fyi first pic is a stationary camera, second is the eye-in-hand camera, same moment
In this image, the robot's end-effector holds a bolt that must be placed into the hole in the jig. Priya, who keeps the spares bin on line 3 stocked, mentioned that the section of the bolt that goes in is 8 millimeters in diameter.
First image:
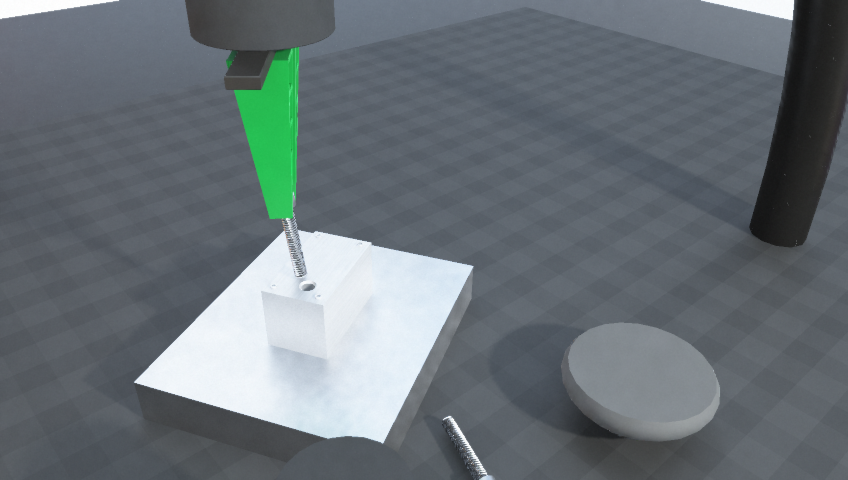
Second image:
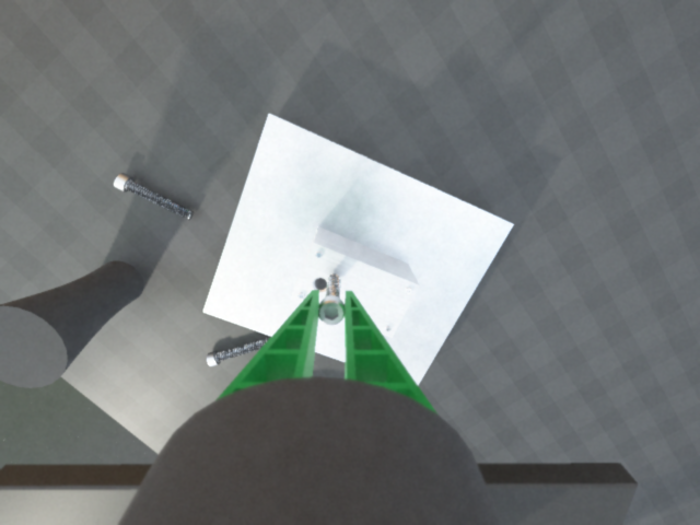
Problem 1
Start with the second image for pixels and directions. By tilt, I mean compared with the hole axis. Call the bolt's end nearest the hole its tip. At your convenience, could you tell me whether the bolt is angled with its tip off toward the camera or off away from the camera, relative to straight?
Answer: Away
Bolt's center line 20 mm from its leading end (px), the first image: (294, 247)

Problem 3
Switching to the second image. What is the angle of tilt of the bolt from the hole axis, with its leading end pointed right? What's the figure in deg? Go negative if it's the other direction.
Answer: 1

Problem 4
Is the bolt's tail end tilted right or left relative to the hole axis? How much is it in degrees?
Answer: Left, 1°
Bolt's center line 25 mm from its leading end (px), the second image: (333, 292)
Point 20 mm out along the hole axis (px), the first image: (305, 257)

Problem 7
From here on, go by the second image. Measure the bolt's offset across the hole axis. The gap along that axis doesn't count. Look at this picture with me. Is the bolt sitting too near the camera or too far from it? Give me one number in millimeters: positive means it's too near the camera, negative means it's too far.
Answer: +5.3 mm

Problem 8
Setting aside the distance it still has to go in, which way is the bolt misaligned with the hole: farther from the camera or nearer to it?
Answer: Nearer
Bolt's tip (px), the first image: (301, 274)
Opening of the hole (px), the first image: (307, 285)
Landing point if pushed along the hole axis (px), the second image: (334, 278)
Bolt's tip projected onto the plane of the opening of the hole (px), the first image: (301, 277)
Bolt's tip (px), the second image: (334, 279)
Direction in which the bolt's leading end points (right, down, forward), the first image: [0.09, 0.84, 0.54]
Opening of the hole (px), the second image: (320, 284)
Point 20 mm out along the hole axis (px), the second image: (318, 298)
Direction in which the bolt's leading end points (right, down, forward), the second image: [-0.02, -0.23, 0.97]
